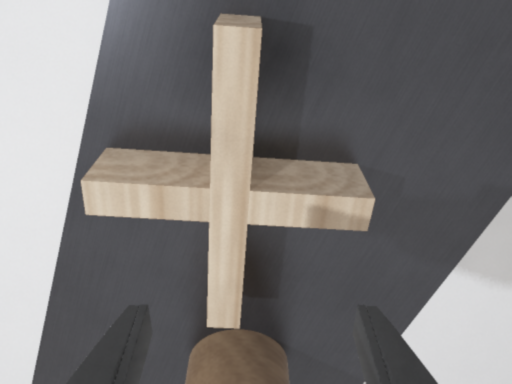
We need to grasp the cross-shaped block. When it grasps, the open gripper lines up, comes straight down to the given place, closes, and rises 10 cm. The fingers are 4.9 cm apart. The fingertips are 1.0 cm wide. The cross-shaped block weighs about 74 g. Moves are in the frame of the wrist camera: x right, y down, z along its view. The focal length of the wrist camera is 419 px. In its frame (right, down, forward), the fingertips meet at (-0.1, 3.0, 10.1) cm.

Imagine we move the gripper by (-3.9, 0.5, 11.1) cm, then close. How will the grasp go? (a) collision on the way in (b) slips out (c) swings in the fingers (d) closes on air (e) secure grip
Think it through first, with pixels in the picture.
Open fingertips: (128, 262) and (225, 262)
Their height above the table: 1.1 cm
Way in: a finger hits the cross-shaped block at (225, 284).
Answer: a

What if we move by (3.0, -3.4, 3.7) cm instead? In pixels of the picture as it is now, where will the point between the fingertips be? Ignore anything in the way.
(346, 180)

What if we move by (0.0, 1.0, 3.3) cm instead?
(253, 317)

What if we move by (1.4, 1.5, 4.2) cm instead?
(294, 324)
